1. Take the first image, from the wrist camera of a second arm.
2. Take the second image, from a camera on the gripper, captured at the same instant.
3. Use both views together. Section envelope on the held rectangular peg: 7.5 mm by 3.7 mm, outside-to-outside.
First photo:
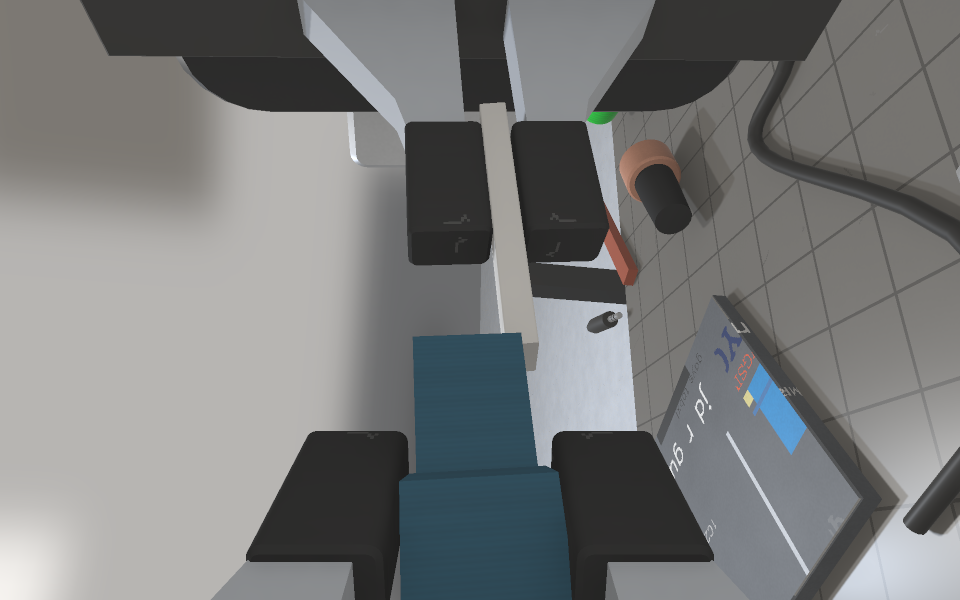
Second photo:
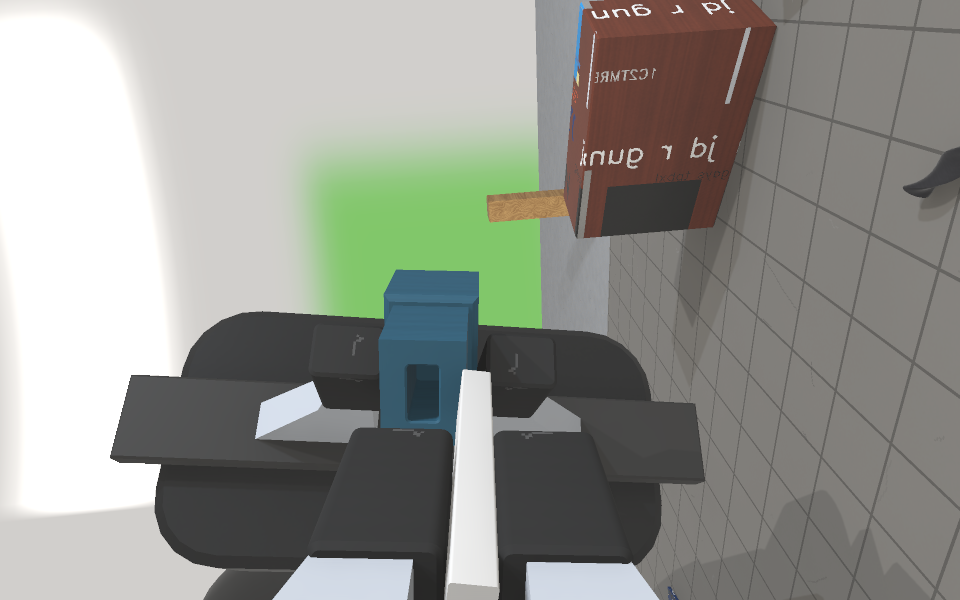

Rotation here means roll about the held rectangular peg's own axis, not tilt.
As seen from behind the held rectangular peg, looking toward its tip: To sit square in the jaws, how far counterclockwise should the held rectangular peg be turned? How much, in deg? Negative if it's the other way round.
5
